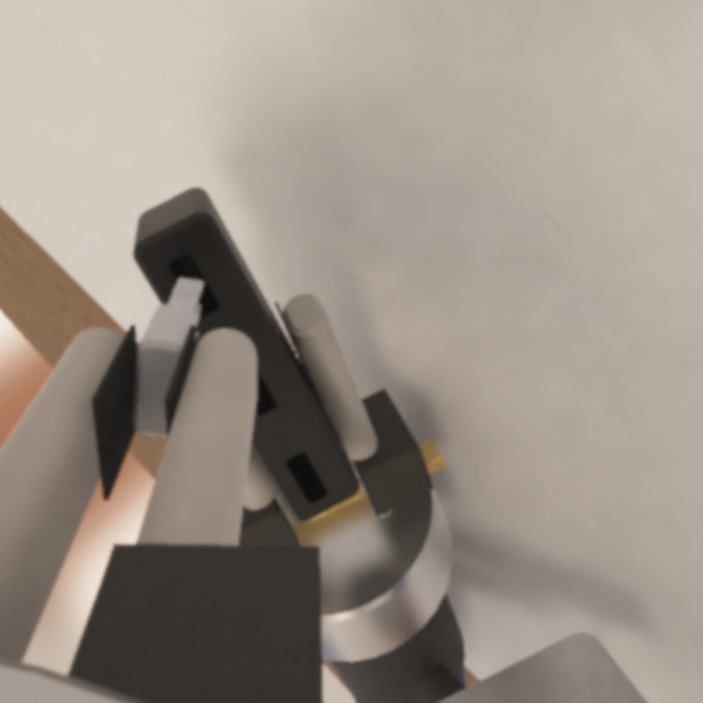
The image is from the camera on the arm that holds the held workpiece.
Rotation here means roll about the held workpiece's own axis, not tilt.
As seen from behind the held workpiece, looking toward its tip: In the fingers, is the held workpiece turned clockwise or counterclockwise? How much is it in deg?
8 deg clockwise
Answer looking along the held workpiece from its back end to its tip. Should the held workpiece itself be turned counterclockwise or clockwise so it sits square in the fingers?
Counterclockwise
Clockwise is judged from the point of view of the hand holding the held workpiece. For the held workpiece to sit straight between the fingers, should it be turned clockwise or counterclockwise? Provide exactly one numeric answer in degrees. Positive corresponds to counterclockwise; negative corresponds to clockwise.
8
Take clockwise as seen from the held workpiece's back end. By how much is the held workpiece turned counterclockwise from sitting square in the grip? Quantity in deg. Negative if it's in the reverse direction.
-8
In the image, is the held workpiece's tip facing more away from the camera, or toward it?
Away
